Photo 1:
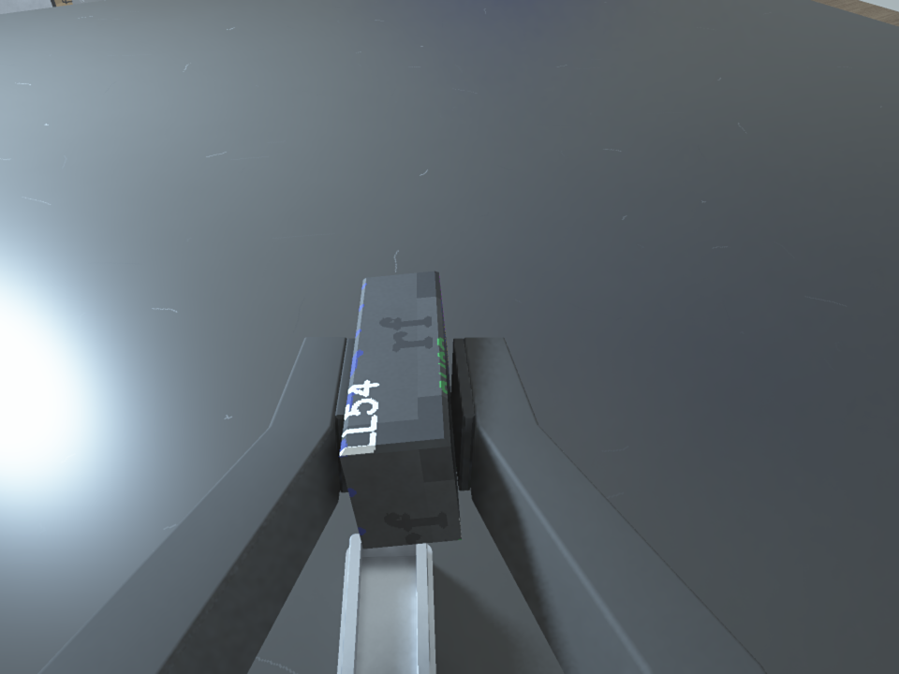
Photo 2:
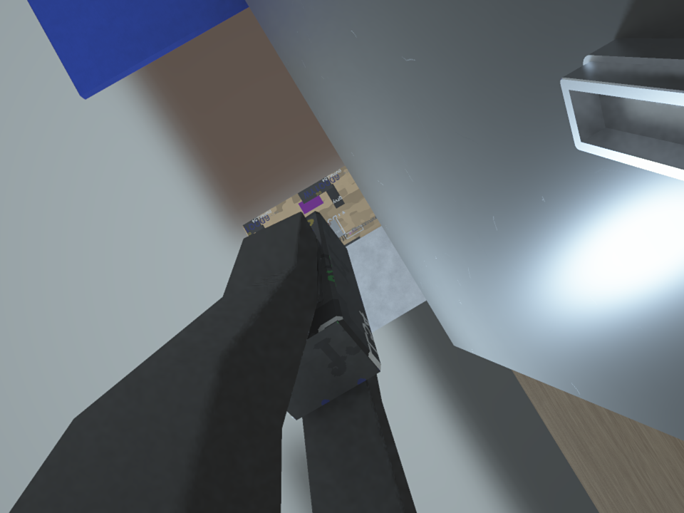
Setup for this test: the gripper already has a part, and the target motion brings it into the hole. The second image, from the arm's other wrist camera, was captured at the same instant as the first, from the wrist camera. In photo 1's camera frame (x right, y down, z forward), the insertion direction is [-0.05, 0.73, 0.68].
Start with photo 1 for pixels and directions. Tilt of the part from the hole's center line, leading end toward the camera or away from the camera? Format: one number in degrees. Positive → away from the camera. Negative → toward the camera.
-9.4
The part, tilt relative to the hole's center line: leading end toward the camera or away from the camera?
toward
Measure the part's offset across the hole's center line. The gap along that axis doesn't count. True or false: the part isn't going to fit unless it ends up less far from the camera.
True
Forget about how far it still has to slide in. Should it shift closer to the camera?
Yes
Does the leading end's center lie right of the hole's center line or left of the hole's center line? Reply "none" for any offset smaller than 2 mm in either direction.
right
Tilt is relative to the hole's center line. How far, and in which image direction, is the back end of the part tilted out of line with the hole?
6.9° to the left
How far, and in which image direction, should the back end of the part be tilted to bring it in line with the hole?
6.9° to the right
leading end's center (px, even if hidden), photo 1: [413, 437]
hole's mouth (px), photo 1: [386, 629]
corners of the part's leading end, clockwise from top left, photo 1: [381, 363], [444, 357], [456, 539], [369, 547]
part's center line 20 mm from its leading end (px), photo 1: [401, 362]
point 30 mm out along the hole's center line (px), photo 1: [384, 584]
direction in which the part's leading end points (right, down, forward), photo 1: [0.09, 0.82, 0.56]
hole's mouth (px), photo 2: [648, 132]
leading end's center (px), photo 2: [345, 276]
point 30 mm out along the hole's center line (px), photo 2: [554, 187]
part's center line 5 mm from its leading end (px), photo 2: [329, 286]
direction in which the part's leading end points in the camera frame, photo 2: [0.83, -0.53, -0.17]
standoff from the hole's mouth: 90.8 mm
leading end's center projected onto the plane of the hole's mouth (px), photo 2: [634, 105]
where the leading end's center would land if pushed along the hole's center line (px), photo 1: [410, 618]
